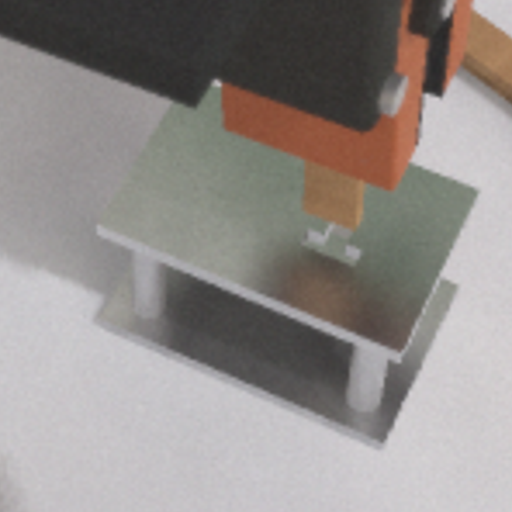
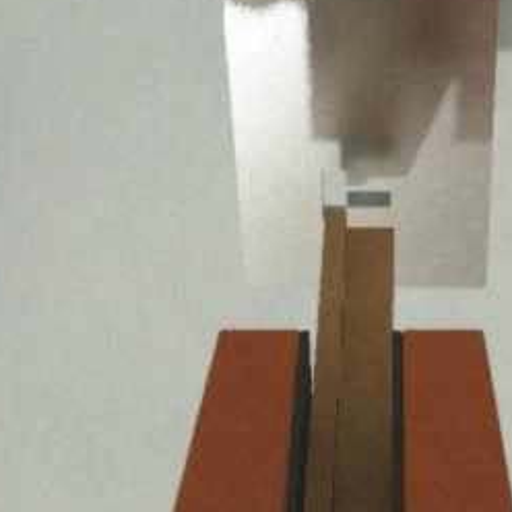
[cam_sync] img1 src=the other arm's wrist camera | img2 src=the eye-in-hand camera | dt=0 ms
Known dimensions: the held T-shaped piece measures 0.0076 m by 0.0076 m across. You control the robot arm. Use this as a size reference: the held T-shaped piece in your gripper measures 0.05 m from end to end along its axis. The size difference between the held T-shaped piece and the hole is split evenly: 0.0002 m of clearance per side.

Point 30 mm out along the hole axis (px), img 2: [345, 428]
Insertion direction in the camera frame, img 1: [-0.02, 0.65, 0.76]
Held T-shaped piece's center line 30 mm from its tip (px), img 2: [351, 477]
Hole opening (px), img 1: [338, 233]
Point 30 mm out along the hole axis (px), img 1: [356, 100]
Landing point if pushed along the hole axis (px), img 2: [361, 192]
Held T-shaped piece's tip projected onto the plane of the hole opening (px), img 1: [336, 228]
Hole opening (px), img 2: [356, 196]
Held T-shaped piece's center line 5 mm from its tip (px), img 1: [341, 179]
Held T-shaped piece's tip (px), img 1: [339, 202]
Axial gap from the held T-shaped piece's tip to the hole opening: 6.3 mm
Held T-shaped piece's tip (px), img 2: [360, 234]
